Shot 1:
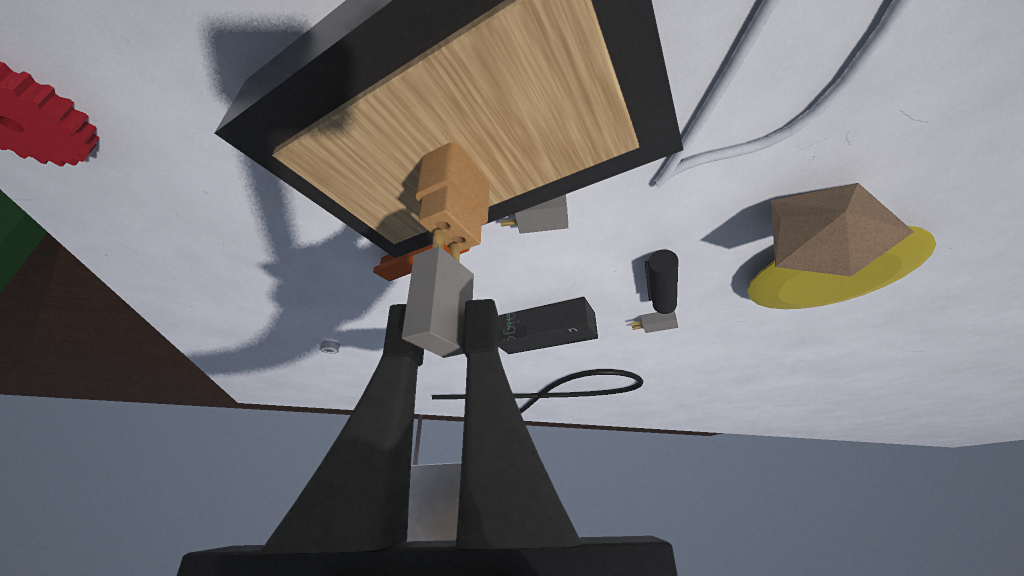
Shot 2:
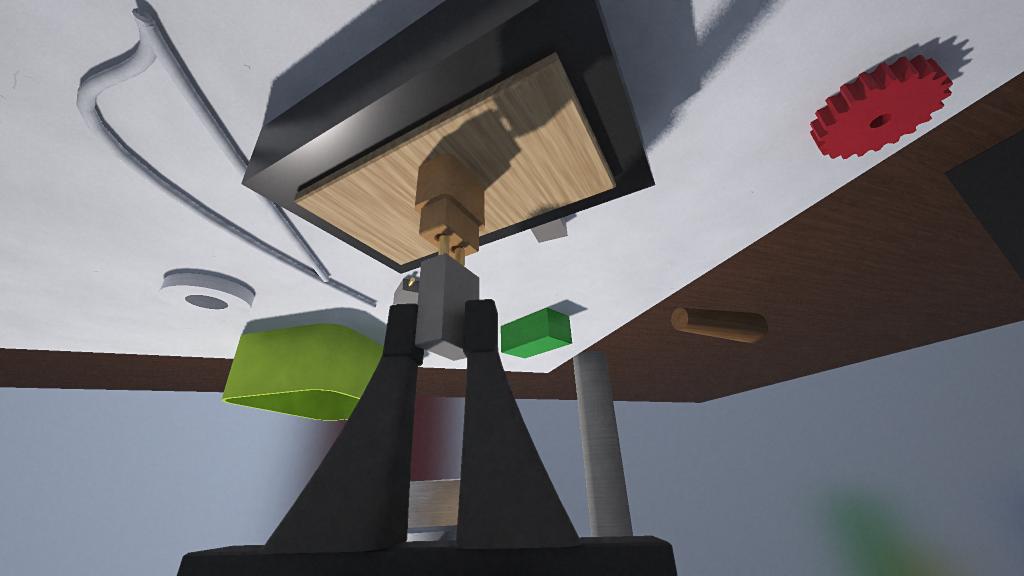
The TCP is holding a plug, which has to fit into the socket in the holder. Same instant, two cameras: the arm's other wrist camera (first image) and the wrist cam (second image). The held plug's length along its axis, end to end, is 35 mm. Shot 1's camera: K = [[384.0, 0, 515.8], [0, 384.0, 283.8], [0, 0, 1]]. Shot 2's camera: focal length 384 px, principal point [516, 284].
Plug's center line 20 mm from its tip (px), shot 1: [442, 296]
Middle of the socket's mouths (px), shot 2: [450, 243]
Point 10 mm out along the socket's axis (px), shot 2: [448, 271]
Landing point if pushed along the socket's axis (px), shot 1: [448, 236]
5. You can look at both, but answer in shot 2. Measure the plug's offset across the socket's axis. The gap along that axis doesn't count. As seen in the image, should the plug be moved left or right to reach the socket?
Left
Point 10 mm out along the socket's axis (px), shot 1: [448, 260]
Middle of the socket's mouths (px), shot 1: [450, 233]
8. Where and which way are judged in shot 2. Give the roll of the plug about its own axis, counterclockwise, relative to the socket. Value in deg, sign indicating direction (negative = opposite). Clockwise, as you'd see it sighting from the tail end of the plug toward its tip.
-0.2
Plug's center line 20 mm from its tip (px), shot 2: [450, 302]
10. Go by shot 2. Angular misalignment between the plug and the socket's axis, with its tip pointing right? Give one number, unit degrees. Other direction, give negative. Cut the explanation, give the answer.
0.2
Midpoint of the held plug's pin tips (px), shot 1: [447, 239]
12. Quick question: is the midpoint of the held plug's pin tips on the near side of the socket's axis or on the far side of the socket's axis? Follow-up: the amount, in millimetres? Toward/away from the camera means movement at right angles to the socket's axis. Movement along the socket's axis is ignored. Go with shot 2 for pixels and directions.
1.5 mm to the near side
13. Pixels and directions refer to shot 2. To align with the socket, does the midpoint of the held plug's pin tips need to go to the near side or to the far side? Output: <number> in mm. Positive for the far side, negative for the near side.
1.5
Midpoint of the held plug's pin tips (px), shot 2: [452, 244]
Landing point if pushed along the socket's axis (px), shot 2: [452, 241]
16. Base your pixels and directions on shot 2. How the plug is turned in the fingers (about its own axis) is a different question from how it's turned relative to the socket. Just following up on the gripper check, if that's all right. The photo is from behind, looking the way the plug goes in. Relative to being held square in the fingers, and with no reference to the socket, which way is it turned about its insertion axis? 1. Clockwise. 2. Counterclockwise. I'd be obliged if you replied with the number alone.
2
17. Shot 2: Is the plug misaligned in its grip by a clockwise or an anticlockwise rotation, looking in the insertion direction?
Anticlockwise
